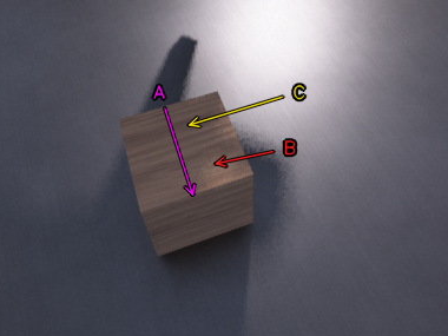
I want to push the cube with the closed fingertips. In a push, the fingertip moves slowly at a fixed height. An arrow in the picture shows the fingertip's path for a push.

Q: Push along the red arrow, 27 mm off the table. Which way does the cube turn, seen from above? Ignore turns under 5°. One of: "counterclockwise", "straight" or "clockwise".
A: straight
